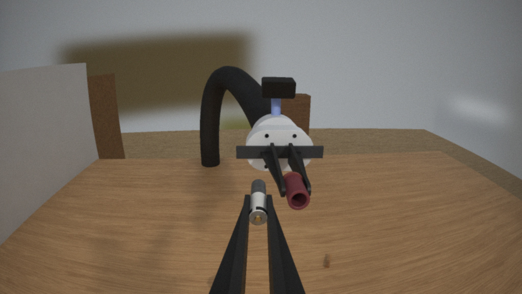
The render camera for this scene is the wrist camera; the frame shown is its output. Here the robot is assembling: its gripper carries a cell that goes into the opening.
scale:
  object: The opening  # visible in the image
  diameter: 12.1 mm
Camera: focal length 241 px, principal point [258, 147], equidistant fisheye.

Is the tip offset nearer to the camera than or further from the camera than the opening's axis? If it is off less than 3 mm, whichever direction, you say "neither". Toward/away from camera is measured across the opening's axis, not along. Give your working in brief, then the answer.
Tip at [258, 185], opening at [299, 200]
Gap along the axis ≈ 2.1 mm
Pushed straight in, it lands at [258, 184]
Its miss has a component of 25.9 px nearer to the camera
Scale that way ≈ 1.17 px/mm
Offset = 25.9 / 1.17 = 22.1 mm
Answer: nearer

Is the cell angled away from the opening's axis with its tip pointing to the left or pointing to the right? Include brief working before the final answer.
Tip at [258, 185]
30 mm back along its center line: [258, 205]
If it were straight, that would be at [260, 206]
The difference has a component of 1.6 px to the left
At about 1.63 px/mm, that's 1.6 / 1.63 = 1.0 mm
Its tail end leans asin(1.0 / 30) = 2° that way, so its tip points to the right
Answer: right

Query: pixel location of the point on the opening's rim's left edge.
[291, 202]

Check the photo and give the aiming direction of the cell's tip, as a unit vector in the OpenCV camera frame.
[0.01, -0.27, 0.96]
